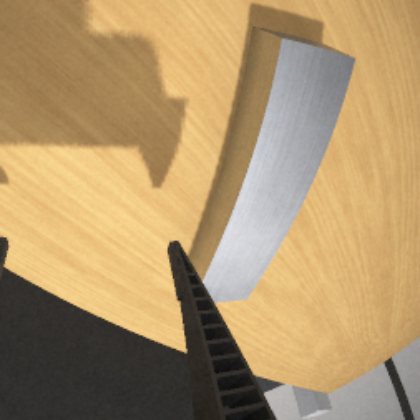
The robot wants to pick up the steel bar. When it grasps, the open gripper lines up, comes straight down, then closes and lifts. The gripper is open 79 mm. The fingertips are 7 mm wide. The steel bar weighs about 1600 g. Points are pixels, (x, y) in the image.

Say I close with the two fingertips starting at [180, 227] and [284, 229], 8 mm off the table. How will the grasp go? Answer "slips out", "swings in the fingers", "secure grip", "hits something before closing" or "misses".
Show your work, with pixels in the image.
Way in: clear.
The fingers overlap it by 19 mm from their tips.
Width at the pads: 45 mm
Once gripped, the pads press on it head-on.
Weight: about 1600 g
Center of mass: [258, 195], 32 mm horizontally from the middle of where it's gripped
That's more twist than the pads can resist.
Answer: swings in the fingers
